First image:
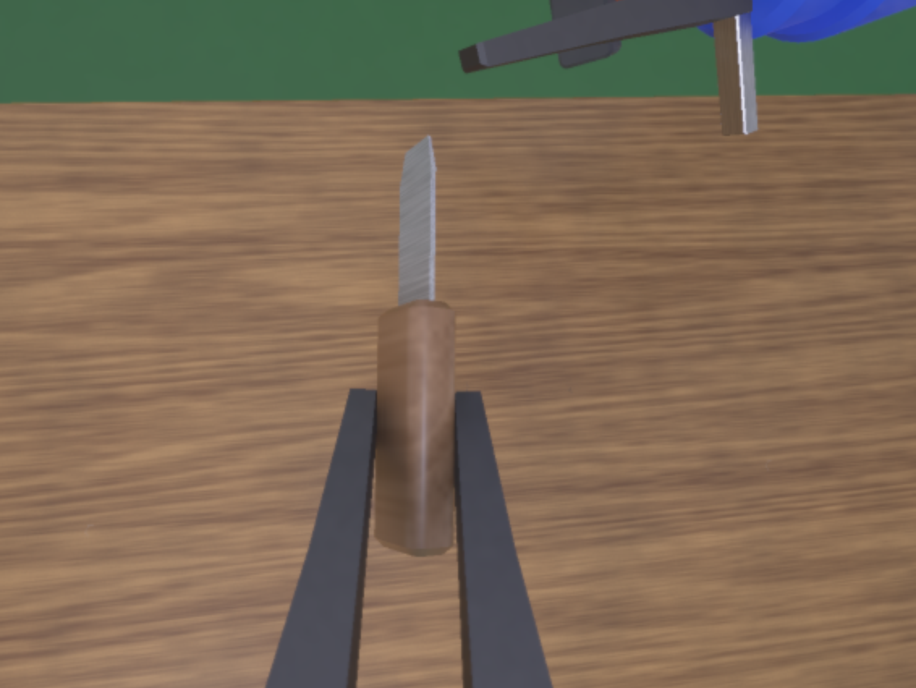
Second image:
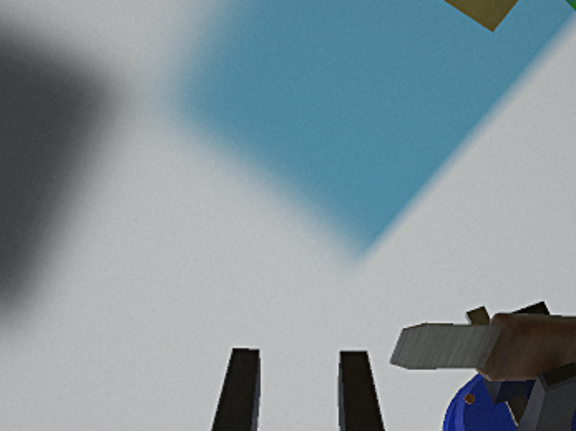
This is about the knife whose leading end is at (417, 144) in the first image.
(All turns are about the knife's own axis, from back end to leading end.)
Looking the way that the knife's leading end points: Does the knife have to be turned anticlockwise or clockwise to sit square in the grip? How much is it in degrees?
30° anticlockwise
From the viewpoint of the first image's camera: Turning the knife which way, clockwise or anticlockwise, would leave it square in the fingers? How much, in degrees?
30° anticlockwise
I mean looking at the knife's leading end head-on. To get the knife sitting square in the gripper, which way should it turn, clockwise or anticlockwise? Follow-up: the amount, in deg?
30° clockwise
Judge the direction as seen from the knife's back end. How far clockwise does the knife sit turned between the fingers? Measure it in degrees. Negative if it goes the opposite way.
30
